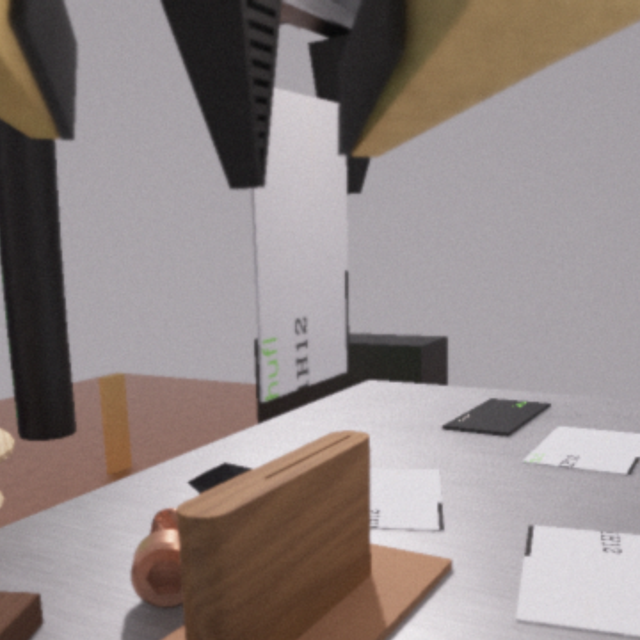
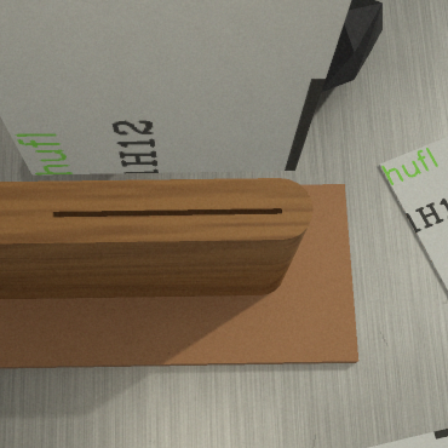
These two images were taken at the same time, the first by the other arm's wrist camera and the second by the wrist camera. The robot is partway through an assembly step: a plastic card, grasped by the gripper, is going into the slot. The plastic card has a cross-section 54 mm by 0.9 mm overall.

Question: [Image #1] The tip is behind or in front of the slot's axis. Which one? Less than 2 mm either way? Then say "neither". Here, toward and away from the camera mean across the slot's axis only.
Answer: neither
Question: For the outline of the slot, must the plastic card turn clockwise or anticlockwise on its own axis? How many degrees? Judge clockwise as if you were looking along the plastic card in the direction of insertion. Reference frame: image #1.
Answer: 0°
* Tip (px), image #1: (309, 385)
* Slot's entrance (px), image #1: (311, 455)
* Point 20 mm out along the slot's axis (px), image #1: (309, 394)
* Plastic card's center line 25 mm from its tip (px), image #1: (306, 305)
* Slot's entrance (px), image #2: (167, 212)
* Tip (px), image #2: (163, 171)
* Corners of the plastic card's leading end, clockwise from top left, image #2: (39, 171), (288, 167), (288, 171), (39, 175)
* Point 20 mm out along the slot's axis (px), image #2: (164, 177)
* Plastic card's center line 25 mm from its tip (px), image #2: (157, 108)
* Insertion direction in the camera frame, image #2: [0.00, 0.26, 0.97]
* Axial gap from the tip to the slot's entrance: 23 mm
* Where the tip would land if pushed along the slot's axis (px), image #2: (167, 212)
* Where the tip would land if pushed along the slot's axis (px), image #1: (311, 455)
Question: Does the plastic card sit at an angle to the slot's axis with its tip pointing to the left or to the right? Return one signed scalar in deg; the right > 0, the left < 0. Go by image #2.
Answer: 0
